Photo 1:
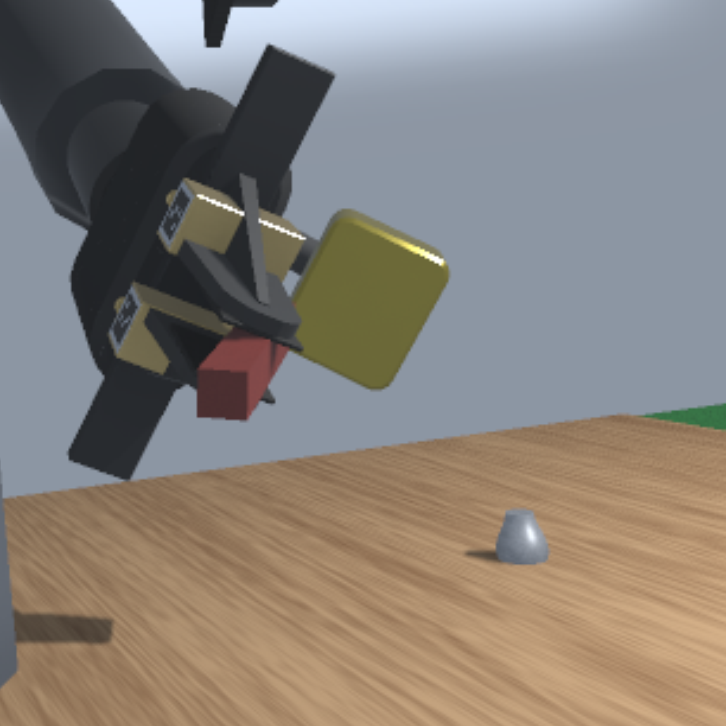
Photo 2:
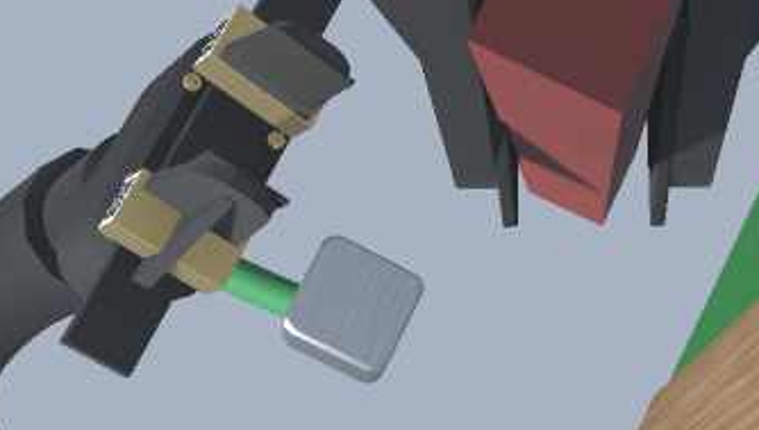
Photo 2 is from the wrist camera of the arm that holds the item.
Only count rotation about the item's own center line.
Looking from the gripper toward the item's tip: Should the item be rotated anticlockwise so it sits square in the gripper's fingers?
yes

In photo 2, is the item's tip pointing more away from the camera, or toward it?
away
